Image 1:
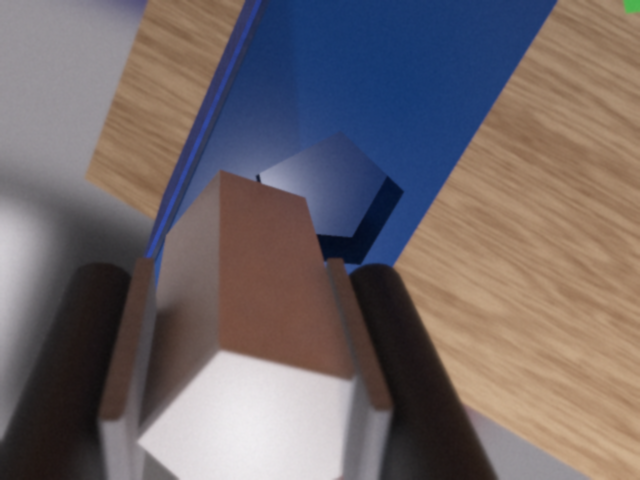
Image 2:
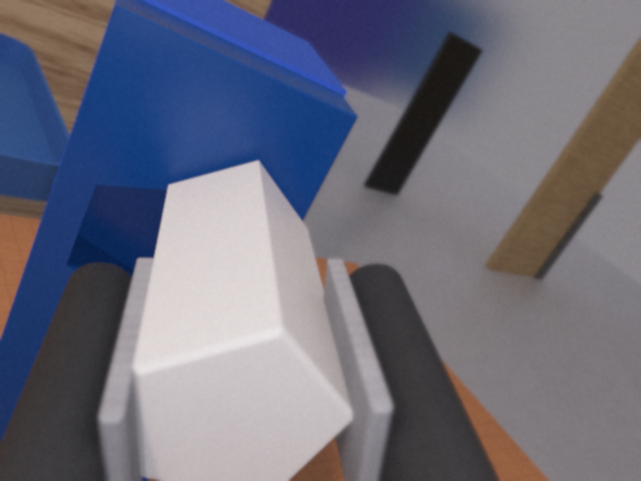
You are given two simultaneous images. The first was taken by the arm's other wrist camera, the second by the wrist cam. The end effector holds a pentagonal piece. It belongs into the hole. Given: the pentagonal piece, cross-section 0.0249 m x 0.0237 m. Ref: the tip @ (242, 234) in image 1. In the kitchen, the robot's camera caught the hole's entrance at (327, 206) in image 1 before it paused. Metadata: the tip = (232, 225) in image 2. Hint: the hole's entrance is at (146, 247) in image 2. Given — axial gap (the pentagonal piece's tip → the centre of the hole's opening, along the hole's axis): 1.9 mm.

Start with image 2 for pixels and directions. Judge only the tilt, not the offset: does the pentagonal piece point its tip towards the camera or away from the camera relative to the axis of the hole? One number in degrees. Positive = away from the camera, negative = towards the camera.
0.6

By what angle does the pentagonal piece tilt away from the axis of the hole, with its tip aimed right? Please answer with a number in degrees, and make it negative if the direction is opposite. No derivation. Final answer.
2.2

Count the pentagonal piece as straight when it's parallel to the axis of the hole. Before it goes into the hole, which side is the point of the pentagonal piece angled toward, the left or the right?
It's angled toward the right.

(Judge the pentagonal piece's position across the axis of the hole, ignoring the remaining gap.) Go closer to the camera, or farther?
Farther.

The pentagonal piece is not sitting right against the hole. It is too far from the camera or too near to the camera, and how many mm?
Too near to the camera, by 5.6 mm.

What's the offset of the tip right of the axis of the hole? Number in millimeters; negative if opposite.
14.8

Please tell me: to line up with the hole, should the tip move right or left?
left

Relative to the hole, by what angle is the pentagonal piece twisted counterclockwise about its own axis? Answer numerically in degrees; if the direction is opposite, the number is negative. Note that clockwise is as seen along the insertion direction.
22.1

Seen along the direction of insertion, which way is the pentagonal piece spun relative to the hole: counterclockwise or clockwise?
It's spun counterclockwise.
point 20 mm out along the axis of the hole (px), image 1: (342, 261)
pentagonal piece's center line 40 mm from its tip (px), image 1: (251, 389)
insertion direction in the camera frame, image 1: [-0.10, -0.46, 0.88]
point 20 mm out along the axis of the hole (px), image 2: (136, 313)
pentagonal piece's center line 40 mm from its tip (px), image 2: (237, 378)
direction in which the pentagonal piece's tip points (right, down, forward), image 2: [-0.14, -0.47, 0.87]
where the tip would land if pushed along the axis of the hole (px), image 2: (231, 220)
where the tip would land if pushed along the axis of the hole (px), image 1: (242, 229)

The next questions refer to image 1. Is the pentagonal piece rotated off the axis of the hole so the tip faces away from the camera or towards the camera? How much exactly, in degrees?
towards, 1.0°

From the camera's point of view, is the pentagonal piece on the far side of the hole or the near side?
The far side

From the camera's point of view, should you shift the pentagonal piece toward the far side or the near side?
The near side
